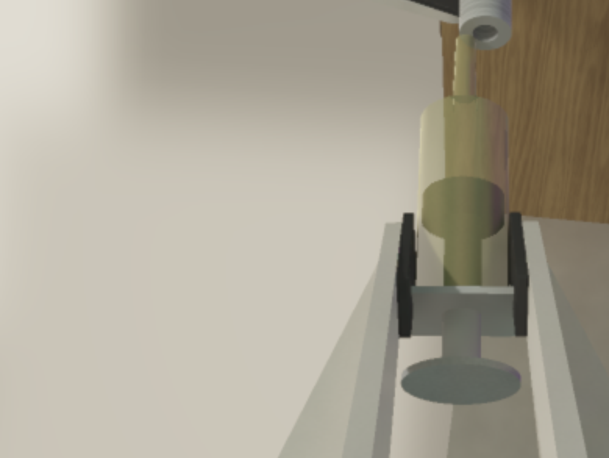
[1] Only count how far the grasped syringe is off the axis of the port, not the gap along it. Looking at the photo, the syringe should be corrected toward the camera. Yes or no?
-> Yes
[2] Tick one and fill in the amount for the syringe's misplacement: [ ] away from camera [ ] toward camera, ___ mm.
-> Away from camera, 2.4 mm
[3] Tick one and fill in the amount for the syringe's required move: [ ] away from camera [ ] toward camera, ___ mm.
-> Toward camera, 2.4 mm
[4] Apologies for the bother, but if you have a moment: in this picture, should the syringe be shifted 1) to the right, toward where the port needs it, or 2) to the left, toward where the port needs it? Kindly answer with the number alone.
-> 1
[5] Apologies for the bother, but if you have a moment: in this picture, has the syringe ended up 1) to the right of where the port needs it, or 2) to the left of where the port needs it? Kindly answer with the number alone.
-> 2
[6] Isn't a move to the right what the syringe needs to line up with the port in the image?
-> Yes
